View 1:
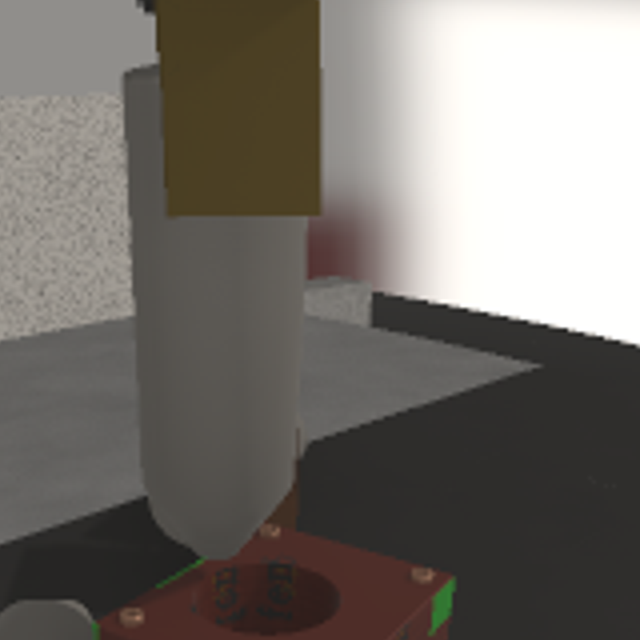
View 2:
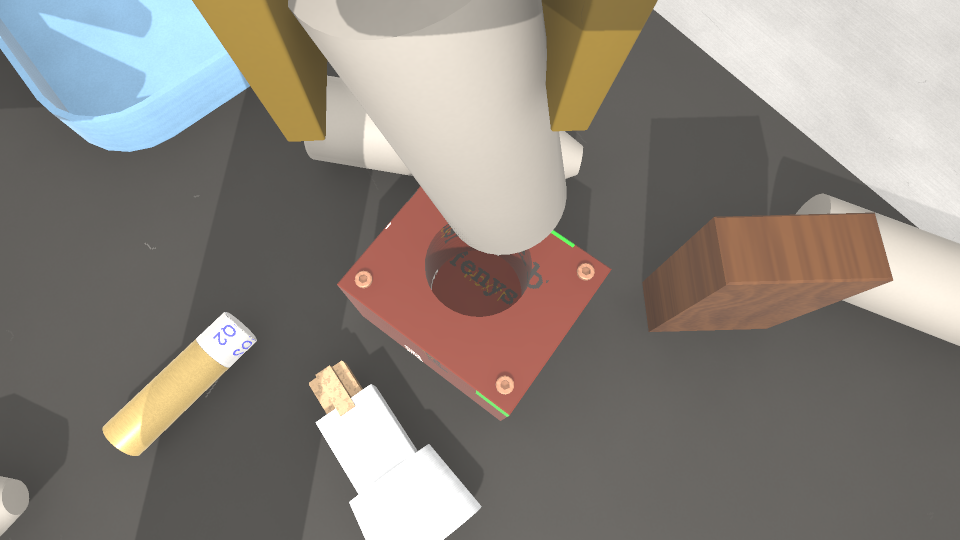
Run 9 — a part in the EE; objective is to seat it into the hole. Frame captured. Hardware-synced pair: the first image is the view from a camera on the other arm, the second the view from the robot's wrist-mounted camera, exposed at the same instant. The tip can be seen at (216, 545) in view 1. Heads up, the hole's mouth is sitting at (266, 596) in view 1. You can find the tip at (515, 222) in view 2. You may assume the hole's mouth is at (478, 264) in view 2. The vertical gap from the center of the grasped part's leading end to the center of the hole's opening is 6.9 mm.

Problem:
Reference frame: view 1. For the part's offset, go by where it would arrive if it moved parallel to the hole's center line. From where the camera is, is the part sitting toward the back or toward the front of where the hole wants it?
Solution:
back

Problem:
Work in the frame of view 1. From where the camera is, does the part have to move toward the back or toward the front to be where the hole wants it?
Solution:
front

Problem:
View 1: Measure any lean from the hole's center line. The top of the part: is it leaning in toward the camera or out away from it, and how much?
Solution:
In toward the camera, 13 degrees

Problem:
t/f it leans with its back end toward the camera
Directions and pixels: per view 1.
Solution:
true

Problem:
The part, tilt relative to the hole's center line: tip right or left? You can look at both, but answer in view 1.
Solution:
left

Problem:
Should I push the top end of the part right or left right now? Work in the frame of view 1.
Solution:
Left
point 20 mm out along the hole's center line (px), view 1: (267, 505)
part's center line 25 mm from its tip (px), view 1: (217, 443)
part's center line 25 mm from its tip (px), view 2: (499, 184)
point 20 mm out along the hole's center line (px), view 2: (480, 239)
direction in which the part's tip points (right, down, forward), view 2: [0.23, 0.27, 0.94]
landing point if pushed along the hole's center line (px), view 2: (513, 231)
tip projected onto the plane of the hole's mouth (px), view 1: (216, 574)
